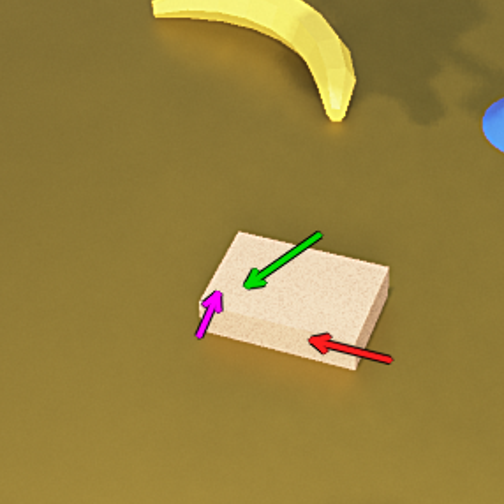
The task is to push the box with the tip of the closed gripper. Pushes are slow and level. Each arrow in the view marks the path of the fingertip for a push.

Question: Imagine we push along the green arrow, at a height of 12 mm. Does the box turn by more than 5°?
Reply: Yes.
